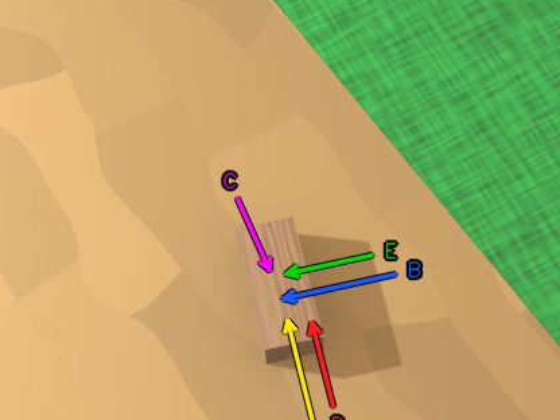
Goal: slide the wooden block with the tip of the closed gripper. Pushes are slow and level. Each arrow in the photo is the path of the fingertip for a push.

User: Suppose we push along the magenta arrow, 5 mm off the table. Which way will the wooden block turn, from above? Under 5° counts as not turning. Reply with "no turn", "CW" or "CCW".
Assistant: no turn

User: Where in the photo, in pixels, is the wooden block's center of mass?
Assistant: (279, 290)

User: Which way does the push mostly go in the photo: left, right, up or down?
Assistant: down

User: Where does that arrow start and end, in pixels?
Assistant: From (237, 198) to (269, 270)
